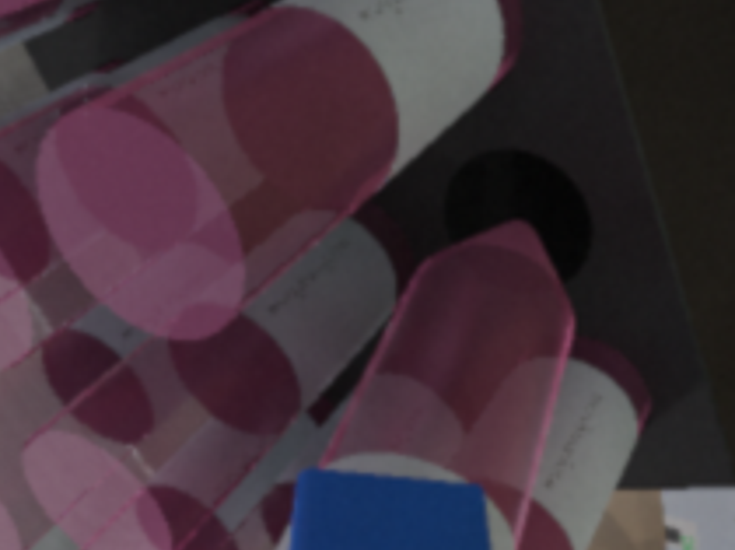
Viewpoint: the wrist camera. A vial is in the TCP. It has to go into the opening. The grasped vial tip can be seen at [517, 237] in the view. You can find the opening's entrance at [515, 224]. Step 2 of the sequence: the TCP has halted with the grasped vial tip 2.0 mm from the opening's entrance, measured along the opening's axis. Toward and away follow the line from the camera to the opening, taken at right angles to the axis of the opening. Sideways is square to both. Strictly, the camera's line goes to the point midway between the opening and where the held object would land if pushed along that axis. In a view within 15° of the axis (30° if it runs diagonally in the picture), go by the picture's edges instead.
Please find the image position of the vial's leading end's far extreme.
[507, 250]
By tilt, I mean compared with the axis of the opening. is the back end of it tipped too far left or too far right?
right
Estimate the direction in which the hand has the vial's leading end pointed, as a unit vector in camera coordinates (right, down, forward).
[0.29, -0.63, 0.72]
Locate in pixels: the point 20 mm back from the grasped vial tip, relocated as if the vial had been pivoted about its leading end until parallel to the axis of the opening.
[456, 314]
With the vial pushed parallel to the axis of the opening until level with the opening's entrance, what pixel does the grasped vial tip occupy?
[523, 230]
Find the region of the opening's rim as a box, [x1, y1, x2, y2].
[443, 149, 592, 293]
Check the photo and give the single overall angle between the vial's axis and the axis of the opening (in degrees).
10
